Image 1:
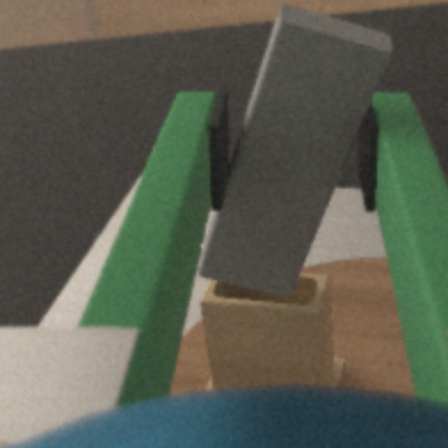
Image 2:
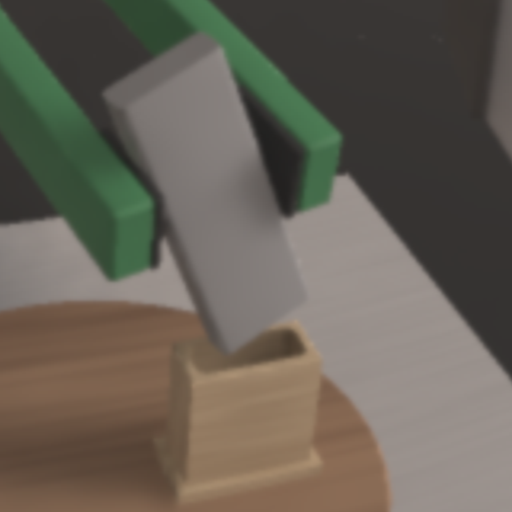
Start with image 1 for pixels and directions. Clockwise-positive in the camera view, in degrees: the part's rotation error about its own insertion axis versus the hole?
-12°

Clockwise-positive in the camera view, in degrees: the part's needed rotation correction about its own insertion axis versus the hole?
12°

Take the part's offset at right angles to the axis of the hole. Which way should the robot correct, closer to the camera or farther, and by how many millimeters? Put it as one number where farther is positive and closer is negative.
+1.6 mm

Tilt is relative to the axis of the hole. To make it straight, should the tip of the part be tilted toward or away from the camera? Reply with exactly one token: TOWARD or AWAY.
TOWARD

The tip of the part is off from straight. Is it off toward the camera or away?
away

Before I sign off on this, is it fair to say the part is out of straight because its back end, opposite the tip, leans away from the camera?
No

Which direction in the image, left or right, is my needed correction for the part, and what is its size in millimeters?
Right, 3.8 mm

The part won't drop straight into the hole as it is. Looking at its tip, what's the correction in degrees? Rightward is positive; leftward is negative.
+20°
